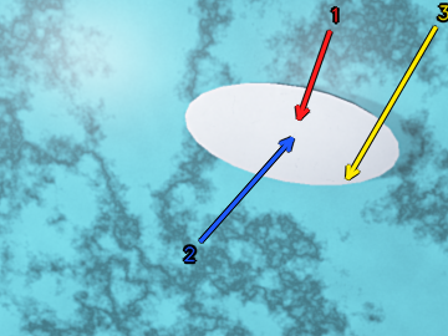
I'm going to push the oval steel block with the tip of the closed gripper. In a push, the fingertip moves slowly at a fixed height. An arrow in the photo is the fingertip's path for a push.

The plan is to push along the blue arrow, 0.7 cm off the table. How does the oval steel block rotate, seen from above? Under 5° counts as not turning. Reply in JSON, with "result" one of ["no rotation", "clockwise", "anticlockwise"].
{"result": "no rotation"}
